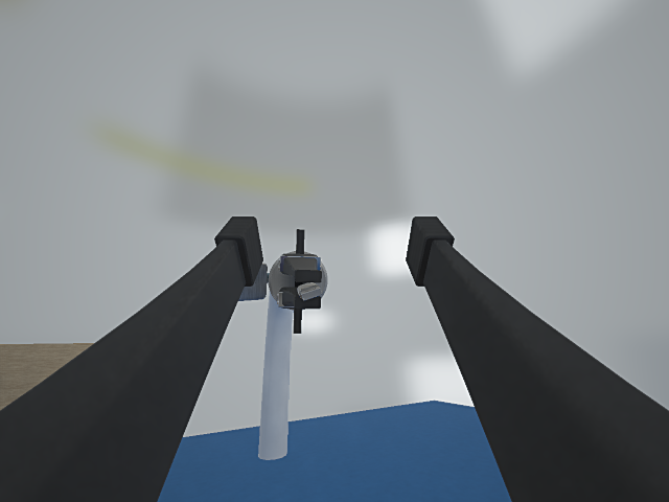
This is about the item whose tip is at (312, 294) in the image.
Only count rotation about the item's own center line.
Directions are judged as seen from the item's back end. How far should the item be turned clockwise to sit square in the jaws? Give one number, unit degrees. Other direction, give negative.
-19

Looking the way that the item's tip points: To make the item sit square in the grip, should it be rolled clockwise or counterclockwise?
counterclockwise

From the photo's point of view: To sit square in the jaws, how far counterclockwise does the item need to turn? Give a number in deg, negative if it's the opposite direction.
-19
